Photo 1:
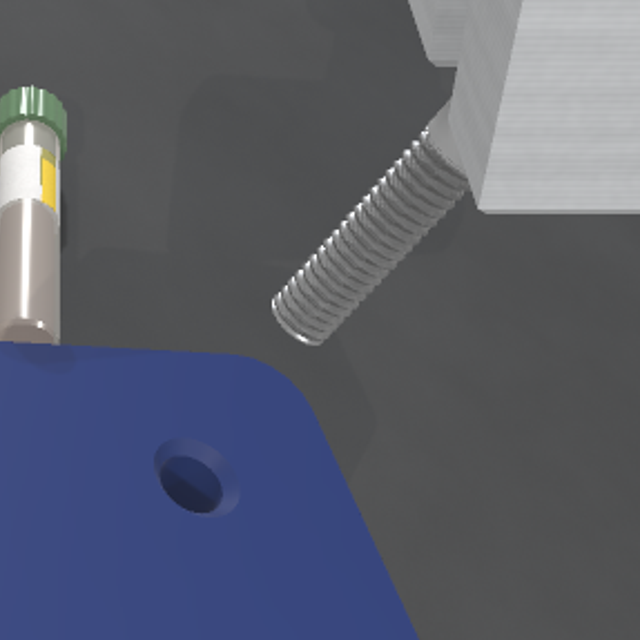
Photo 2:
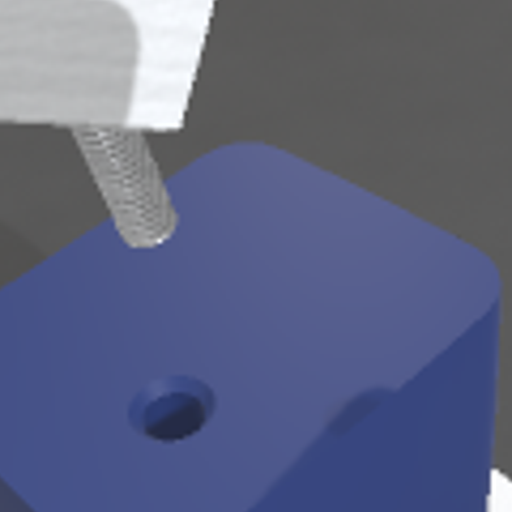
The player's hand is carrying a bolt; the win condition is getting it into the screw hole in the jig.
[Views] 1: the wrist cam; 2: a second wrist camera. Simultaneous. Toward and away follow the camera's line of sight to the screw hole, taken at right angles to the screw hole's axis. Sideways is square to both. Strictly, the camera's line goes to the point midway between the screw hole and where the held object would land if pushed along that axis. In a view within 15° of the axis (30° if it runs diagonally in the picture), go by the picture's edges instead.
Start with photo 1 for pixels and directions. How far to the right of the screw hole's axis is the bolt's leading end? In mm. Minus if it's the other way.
-1.6
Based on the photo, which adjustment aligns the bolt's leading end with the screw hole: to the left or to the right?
right
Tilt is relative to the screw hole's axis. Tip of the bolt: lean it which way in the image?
Right
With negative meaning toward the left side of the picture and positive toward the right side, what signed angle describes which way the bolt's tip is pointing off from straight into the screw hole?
-5°
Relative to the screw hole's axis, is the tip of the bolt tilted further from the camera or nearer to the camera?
nearer
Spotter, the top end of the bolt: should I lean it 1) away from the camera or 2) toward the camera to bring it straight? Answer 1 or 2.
2
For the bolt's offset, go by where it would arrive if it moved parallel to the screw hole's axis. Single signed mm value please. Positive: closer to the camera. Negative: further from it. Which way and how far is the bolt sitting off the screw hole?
1.5
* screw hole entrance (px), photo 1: [197, 476]
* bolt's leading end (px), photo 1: [296, 321]
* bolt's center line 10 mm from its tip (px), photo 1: [372, 239]
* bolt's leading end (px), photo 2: [149, 226]
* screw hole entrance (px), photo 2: [171, 407]
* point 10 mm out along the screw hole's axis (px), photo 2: [156, 340]
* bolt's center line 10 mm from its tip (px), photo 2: [116, 151]
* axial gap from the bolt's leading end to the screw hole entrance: 23.4 mm
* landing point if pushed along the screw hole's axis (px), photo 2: [188, 398]
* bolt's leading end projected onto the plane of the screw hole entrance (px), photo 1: [178, 474]
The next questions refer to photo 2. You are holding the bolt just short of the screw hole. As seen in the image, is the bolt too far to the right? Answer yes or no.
Yes
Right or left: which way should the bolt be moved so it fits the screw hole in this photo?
left
